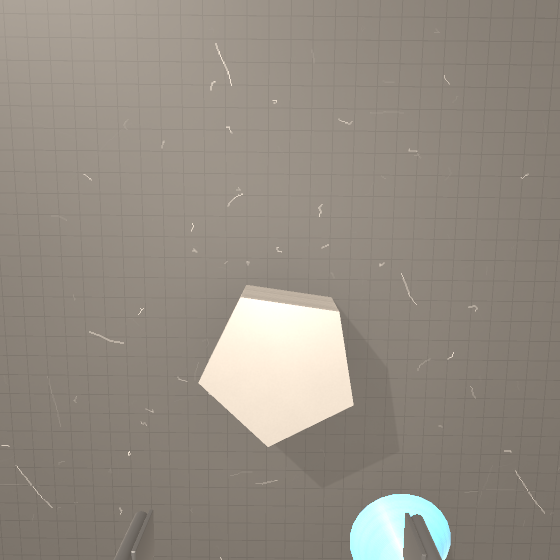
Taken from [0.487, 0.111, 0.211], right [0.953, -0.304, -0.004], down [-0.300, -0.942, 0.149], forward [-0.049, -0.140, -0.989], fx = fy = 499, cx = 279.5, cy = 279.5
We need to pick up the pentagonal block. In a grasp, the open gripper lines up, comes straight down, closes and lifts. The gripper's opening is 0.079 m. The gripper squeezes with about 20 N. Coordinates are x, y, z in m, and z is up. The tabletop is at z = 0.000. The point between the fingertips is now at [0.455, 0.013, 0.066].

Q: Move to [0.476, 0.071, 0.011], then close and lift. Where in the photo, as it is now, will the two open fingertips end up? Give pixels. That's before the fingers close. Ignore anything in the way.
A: [188, 306] and [382, 308]

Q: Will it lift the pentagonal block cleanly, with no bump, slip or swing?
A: Yes.

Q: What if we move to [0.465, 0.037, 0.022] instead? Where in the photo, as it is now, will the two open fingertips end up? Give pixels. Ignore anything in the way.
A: [186, 399] and [385, 401]

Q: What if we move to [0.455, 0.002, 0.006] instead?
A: [197, 464] and [377, 466]

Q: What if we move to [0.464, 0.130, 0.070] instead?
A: [40, 162] and [325, 165]

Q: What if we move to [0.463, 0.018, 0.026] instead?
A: [193, 449] and [394, 451]
